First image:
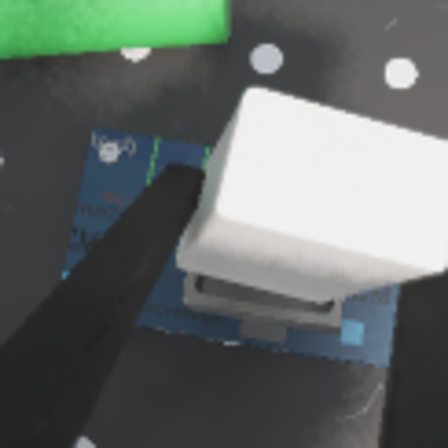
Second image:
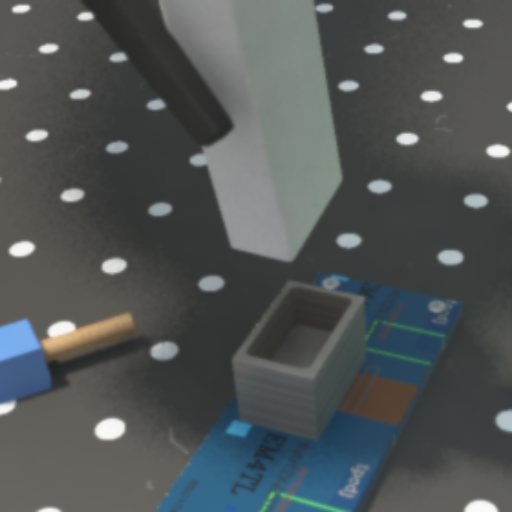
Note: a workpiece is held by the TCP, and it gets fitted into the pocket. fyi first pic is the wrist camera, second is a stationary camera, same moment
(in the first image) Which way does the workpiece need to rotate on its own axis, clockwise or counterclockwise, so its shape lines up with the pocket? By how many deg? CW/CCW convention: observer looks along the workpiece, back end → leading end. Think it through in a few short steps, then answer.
Across its leading end, its midline runs from [184, 224] to [333, 262]
Matched to the pocket, that would run from [183, 228] to [334, 258]
So it's rolled about 3° clockwise
Final answer: Counterclockwise, 3°
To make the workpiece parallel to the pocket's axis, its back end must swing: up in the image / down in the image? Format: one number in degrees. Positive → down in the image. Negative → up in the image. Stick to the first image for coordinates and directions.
-3
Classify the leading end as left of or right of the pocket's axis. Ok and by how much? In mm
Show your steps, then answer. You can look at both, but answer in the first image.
Leading end at [259, 243], pocket at [269, 264]
Gap along the axis ≈ 31.6 mm
Pushed straight in, it lands at [269, 268]
Its miss has a component of 0.3 px right
Scale that way ≈ 4.94 px/mm
Offset = 0.3 / 4.94 = 0.1 mm
Final answer: Right, 0.1 mm
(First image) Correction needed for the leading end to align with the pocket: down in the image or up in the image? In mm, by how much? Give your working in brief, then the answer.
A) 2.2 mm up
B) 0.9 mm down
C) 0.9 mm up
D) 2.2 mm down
Leading end at [259, 243], pocket at [269, 264]
Gap along the axis ≈ 31.6 mm
Pushed straight in, it lands at [269, 268]
Its miss has a component of 4.6 px down in the image
Scale that way ≈ 4.93 px/mm
Offset = 4.6 / 4.93 = 0.9 mm
Final answer: C
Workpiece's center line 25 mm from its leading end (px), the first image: [283, 225]
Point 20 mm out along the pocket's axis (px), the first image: [263, 248]
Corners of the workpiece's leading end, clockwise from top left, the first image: [194, 181], [342, 221], [324, 304], [174, 266]
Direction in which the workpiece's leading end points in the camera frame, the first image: [-0.35, 0.16, 0.92]
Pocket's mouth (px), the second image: [300, 325]
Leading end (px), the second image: [287, 211]
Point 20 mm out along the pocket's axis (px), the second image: [295, 256]
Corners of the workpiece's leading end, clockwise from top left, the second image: [283, 164], [343, 177], [291, 262], [229, 247]
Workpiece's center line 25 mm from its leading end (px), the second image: [266, 119]
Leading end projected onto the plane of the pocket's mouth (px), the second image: [296, 325]
